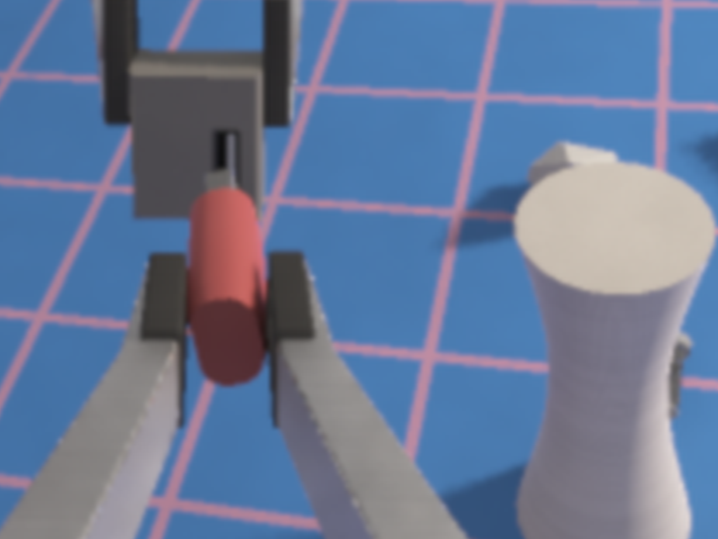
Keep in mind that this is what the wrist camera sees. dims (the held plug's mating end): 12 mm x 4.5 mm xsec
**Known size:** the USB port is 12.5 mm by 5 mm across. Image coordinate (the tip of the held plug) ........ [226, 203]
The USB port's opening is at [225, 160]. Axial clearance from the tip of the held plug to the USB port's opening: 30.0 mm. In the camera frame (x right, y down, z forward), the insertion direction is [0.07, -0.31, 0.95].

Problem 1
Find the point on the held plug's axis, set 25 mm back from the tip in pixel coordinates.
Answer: [226, 264]
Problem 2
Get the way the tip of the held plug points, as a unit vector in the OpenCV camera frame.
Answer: [0.00, -0.31, 0.95]
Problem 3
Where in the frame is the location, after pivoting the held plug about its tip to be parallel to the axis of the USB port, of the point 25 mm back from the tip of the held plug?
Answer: [215, 264]
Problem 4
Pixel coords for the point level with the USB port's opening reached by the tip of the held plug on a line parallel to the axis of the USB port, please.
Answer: [236, 145]
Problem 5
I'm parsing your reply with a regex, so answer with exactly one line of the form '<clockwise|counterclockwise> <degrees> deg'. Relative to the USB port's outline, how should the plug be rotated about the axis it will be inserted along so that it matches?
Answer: clockwise 12 deg
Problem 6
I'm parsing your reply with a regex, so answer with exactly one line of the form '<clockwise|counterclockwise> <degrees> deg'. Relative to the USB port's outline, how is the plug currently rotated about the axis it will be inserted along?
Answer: counterclockwise 12 deg
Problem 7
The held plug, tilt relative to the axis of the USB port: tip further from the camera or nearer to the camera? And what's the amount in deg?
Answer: 1° further
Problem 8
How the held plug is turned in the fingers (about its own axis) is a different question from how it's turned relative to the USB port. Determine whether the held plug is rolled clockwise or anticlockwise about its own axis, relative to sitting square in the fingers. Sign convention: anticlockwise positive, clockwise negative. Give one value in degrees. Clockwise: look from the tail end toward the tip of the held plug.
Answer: +12
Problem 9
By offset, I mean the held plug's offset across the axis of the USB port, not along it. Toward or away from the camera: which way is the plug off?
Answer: Toward the camera
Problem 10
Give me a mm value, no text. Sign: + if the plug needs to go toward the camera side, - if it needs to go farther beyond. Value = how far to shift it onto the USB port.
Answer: -3.3
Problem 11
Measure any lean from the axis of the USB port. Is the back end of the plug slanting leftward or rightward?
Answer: It slants rightward.
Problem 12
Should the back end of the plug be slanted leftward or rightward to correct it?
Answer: It should be slanted leftward.
